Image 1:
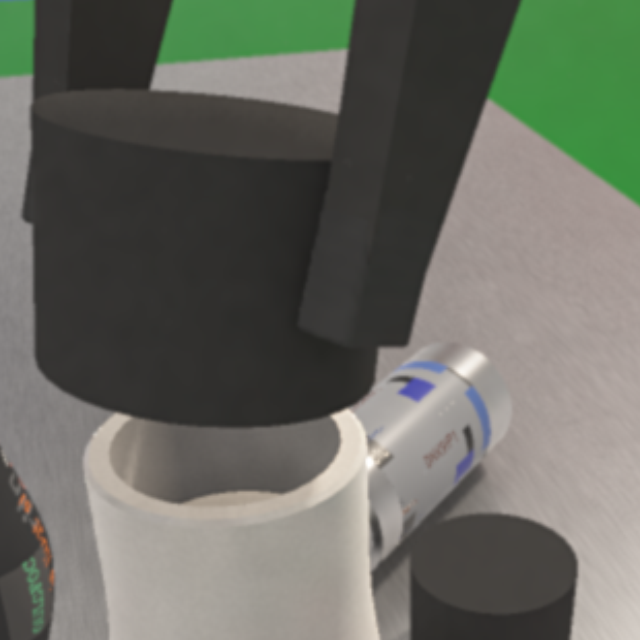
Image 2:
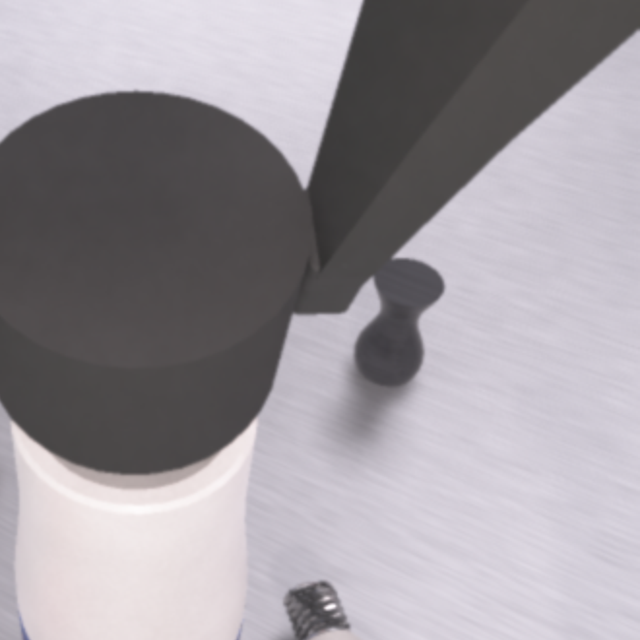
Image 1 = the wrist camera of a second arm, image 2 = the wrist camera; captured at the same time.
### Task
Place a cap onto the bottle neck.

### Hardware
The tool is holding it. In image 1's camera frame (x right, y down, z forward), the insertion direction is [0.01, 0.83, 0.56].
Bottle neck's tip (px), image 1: (226, 442)
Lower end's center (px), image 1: (209, 362)
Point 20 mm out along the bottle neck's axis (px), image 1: (213, 310)
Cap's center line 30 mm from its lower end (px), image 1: (221, 128)
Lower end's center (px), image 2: (129, 340)
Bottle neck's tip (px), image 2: (132, 403)
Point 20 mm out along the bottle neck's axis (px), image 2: (133, 319)
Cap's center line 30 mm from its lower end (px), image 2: (133, 219)
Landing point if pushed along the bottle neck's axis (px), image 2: (129, 394)
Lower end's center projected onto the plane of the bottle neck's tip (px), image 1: (217, 448)

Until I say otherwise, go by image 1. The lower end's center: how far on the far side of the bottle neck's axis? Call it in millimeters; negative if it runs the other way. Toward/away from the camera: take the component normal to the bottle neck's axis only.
-1

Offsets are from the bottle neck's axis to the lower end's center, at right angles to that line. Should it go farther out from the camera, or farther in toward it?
Farther out from the camera, 1 mm.

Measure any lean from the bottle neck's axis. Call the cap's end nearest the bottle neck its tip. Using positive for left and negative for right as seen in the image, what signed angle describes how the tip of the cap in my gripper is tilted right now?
8°

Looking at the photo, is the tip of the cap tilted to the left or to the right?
To the left.

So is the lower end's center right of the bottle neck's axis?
No

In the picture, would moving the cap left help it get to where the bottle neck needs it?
No

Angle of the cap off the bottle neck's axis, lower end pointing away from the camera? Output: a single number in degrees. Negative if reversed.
-7

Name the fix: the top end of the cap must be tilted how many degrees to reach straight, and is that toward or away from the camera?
7 degrees toward the camera
